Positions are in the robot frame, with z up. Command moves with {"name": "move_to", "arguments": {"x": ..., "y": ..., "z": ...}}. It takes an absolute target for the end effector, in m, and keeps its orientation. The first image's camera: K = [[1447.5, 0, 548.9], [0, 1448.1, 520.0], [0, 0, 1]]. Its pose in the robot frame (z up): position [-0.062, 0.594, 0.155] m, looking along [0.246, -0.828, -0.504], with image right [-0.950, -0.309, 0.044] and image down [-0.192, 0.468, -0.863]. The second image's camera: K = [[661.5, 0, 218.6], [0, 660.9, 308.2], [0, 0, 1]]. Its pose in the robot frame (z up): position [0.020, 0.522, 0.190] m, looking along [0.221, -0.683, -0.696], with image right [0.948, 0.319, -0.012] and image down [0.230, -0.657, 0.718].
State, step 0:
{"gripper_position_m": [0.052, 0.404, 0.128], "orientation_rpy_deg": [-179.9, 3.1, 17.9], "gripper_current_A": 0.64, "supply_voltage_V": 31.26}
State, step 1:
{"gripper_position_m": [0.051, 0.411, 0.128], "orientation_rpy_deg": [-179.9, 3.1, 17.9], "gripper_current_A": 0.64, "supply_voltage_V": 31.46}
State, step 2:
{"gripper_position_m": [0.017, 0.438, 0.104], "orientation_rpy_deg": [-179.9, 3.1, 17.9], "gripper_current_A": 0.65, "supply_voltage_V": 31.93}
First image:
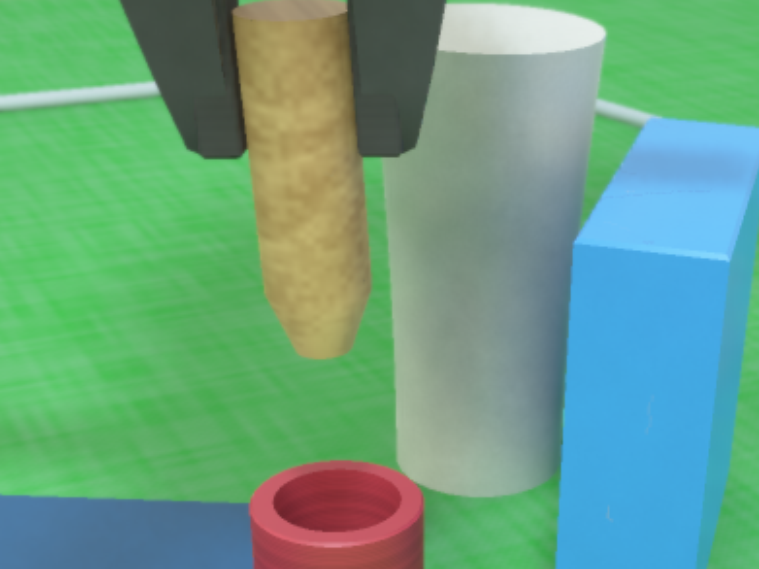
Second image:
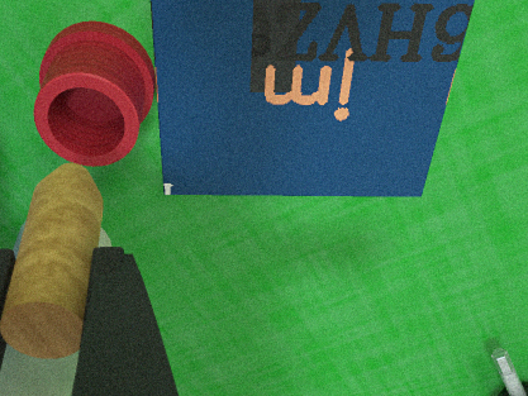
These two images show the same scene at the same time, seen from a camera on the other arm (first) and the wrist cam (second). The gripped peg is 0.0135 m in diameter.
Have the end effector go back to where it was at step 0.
{"name": "move_to", "arguments": {"x": 0.052, "y": 0.404, "z": 0.128}}
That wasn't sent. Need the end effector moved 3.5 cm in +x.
{"name": "move_to", "arguments": {"x": 0.052, "y": 0.438, "z": 0.104}}
